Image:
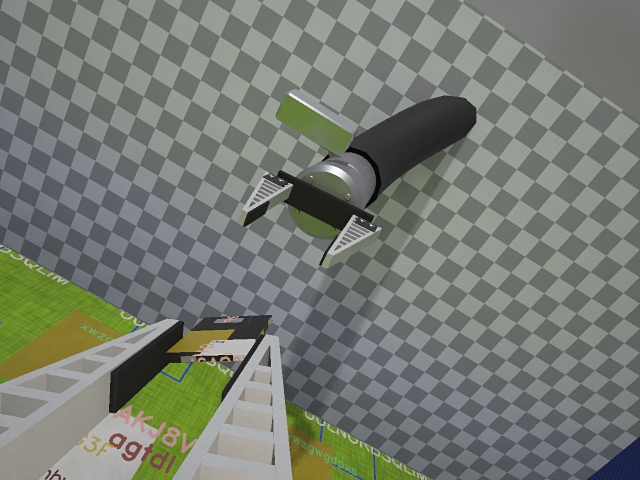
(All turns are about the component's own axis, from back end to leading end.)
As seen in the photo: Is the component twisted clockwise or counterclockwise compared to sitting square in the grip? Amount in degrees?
Counterclockwise, 11°
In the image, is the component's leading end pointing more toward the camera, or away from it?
Away
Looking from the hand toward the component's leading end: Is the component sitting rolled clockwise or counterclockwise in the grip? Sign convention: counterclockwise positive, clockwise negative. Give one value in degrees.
11
